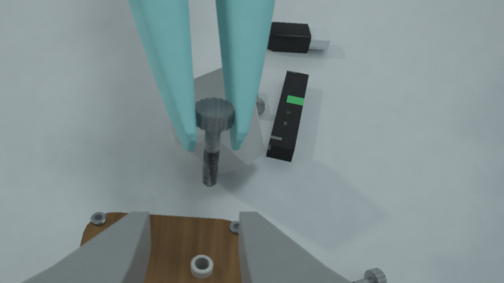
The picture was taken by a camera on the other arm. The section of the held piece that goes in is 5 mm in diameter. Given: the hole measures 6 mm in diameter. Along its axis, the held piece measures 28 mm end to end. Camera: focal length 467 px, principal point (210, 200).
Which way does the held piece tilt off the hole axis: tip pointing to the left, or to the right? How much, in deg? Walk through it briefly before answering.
Tip at (209, 182)
20 mm back along its center line: (213, 130)
If it were straight, that would be at (214, 136)
The difference has a component of 1.7 px to the left
At about 3.36 px/mm, that's 1.7 / 3.36 = 0.5 mm
Its top leans asin(0.5 / 20) = 1° that way, so its tip points to the right
Answer: Right, 1 degree
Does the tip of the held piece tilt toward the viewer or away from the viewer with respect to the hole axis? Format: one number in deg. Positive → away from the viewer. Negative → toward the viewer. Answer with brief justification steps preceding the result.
Tip at (209, 182)
20 mm back along its center line: (213, 130)
If it were straight, that would be at (214, 136)
The difference has a component of 7.0 px away from the viewer
At about 2.24 px/mm, that's 7.0 / 2.24 = 3.1 mm
Its top leans asin(3.1 / 20) = 9° that way, so its tip points toward the viewer
Answer: -9
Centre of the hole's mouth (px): (202, 263)
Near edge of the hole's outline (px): (201, 269)
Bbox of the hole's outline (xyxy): [194, 257, 209, 269]
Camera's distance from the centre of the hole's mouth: 19.2 cm
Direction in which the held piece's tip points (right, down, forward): [-0.05, 0.76, 0.65]
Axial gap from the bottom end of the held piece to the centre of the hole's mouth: 48.5 mm
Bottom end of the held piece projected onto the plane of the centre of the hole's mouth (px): (201, 263)
